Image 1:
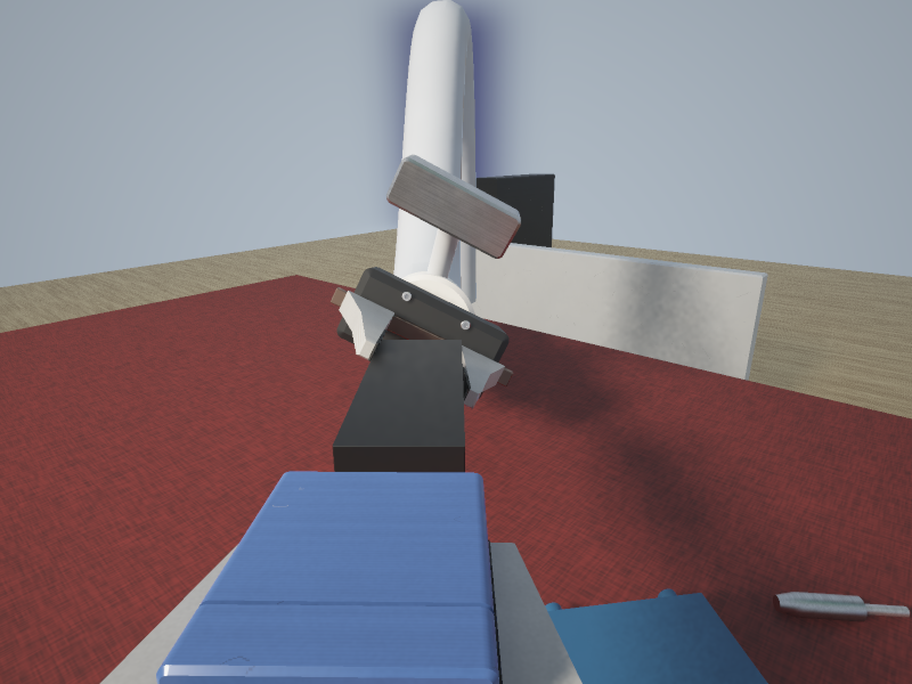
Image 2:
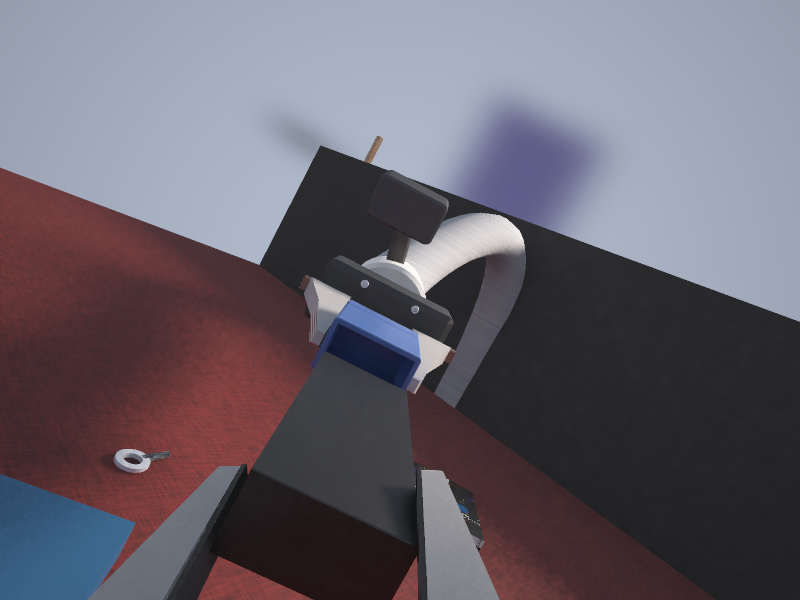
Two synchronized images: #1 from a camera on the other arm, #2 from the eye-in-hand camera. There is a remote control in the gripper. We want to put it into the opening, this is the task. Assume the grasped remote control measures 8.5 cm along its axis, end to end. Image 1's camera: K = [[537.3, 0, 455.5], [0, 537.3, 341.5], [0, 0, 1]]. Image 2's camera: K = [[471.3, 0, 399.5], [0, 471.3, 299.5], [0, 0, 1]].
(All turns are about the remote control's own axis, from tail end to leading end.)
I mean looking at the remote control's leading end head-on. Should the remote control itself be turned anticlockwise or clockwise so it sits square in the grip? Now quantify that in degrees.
clockwise, 26°
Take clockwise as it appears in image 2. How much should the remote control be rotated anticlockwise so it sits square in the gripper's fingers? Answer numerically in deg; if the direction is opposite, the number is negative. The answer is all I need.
26
